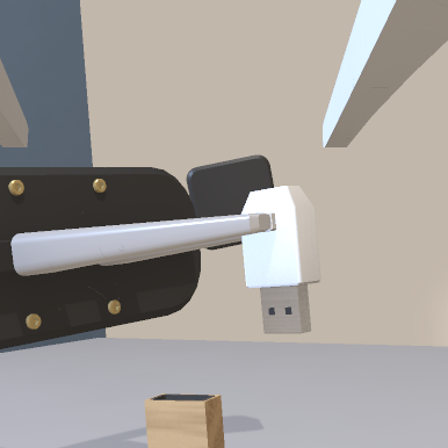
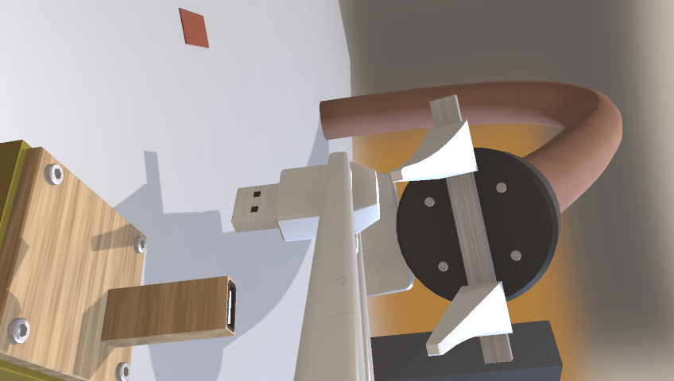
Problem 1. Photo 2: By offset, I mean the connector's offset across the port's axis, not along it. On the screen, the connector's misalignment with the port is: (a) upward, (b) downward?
(a) upward
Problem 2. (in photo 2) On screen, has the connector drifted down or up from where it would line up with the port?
Up
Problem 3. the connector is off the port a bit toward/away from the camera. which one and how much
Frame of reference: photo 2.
toward, 21 mm
